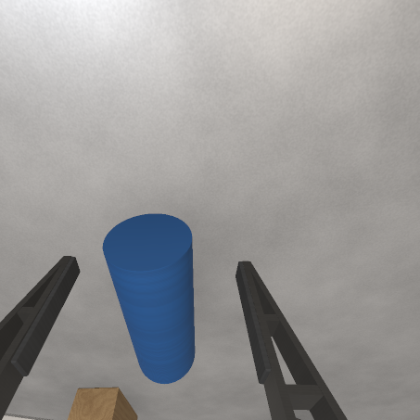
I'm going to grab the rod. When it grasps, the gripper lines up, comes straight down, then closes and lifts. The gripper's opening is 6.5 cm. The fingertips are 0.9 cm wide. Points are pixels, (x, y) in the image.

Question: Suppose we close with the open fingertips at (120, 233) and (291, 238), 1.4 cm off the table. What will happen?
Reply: A finger hits the rod on the way in.
